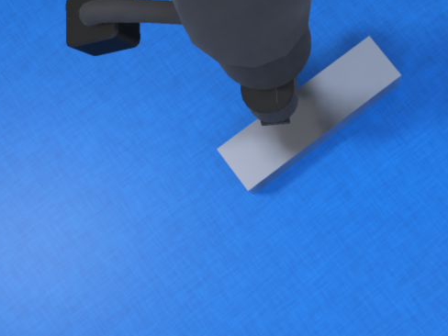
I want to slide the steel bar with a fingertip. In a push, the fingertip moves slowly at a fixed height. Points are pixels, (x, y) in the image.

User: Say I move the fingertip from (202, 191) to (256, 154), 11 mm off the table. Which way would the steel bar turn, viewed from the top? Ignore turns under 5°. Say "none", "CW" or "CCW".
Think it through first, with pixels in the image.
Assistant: In the image, it goes mostly right.
The center of mass is at (311, 115).
The push's line passes through the center of mass.
Pushing right, through the center of mass, slides it with almost no turn.
Answer: none
